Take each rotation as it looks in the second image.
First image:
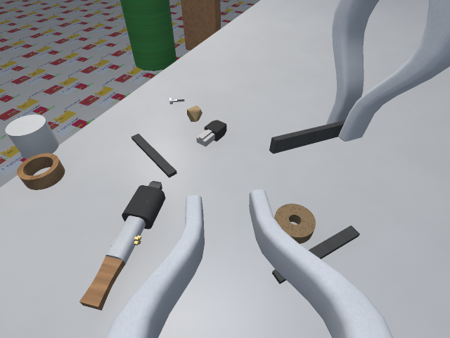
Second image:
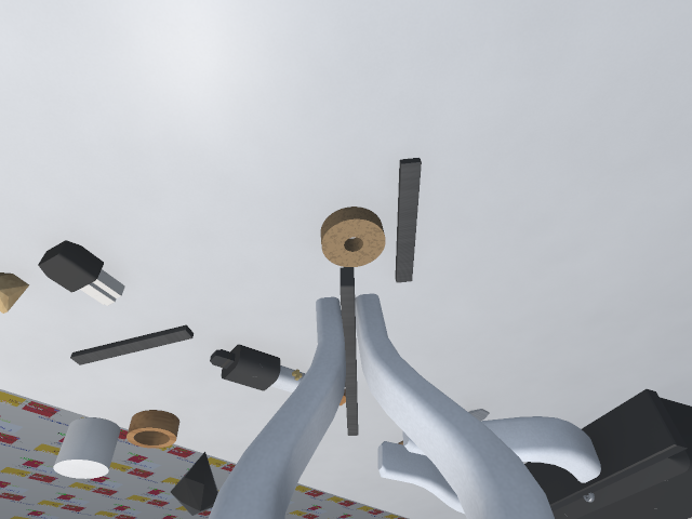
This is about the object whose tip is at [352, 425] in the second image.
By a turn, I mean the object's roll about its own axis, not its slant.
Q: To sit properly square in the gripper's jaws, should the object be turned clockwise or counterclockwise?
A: Counterclockwise

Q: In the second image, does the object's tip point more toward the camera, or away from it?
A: Away

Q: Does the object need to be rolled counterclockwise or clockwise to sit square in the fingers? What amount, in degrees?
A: 4.7° counterclockwise
